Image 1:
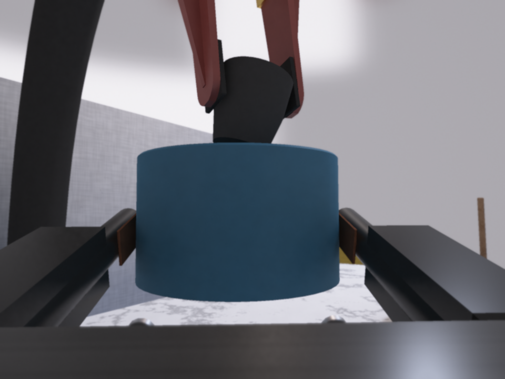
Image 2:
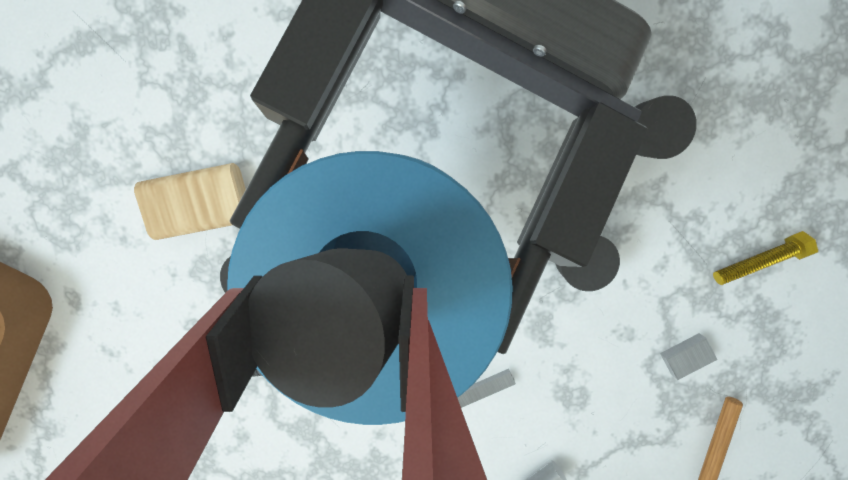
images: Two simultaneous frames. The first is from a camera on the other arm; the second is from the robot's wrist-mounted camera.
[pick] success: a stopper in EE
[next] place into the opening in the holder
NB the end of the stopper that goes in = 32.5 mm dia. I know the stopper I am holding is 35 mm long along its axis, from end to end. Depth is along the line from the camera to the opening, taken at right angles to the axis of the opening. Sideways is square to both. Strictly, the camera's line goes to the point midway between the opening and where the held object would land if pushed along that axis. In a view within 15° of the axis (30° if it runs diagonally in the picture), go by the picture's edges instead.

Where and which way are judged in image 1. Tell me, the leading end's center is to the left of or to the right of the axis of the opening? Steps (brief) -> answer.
Leading end at (239, 147), opening at (246, 158)
Gap along the axis ≈ 4.9 mm
Pushed straight in, it lands at (239, 158)
Its miss has a component of 6.9 px left
Scale that way ≈ 2.22 px/mm
Offset = 6.9 / 2.22 = 3.1 mm
=> left
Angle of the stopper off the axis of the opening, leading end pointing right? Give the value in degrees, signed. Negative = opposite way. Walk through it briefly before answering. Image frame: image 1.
Leading end at (239, 147)
30 mm back along its center line: (254, 87)
If it were straight, that would be at (239, 82)
The difference has a component of 15.3 px right
At about 2.17 px/mm, that's 15.3 / 2.17 = 7.1 mm
Its back end leans asin(7.1 / 30) = 14° that way, so its leading end points left
=> -14
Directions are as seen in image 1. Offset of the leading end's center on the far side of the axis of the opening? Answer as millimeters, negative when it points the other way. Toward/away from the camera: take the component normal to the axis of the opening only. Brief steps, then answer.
Image 1: leading end at (239, 147), opening at (246, 158)
Image 2: leading end at (371, 290), opening at (363, 284)
Let g be the gap along the axis, d the offset away from image 1's camera, and s the offset to the right in image 1
s ≈ -3.1 mm
In image 1 it looks 5.0 mm out along the axis: 0.99 g - 0.13 d = 5.0
In image 2 it looks 0.7 mm out along the axis: 0.31 g + 0.95 d - 0.01 s = 0.7
Solving: g = 4.9 mm, d = -0.9 mm
=> -0.9
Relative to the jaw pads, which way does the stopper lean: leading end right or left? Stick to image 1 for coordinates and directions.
left
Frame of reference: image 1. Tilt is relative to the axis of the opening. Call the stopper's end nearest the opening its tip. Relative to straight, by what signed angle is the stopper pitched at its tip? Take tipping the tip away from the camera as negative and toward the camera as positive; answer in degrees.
+7°
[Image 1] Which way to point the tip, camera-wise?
Away from the camera.
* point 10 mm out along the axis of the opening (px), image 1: (246, 136)
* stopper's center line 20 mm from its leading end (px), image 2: (341, 313)
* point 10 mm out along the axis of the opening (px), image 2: (358, 293)
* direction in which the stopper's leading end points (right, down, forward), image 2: [0.26, -0.16, 0.95]
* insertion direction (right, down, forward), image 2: [0.00, -0.17, 0.99]
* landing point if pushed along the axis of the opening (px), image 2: (373, 285)
